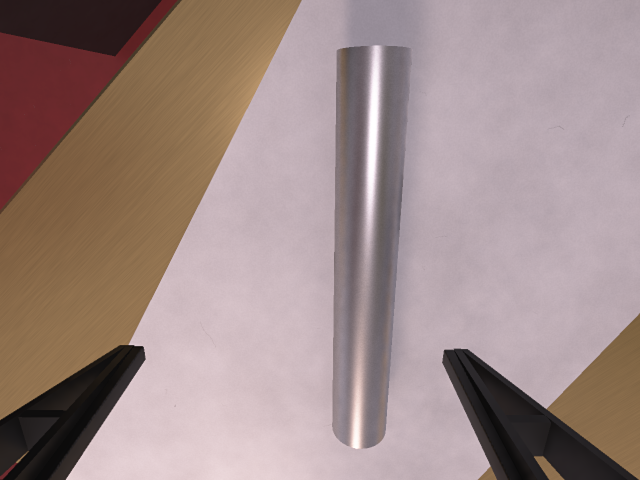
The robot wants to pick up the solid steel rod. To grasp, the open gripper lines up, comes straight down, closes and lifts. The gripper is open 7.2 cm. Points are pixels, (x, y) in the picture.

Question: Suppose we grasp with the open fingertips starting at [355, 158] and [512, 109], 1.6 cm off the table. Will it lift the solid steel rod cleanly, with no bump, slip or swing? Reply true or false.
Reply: false
